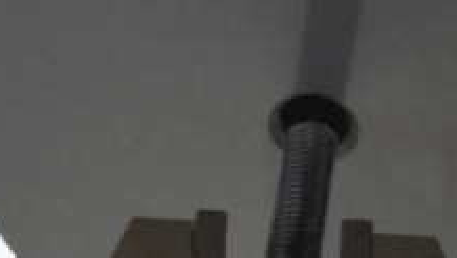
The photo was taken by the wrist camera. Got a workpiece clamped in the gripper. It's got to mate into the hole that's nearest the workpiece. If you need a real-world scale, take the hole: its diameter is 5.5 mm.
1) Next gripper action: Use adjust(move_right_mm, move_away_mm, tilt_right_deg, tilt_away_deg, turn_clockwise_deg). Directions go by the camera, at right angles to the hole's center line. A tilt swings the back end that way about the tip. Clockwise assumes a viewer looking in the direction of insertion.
adjust(0.0, 0.0, 0, 0, 0)
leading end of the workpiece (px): (311, 139)
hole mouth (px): (313, 128)
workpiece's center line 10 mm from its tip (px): (296, 234)
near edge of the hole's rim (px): (317, 101)
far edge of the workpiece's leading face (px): (308, 159)
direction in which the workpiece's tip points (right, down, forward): [0.17, -0.51, 0.84]
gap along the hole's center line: 0.0013 m
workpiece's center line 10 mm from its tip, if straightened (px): (296, 234)
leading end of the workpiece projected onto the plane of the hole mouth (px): (313, 128)
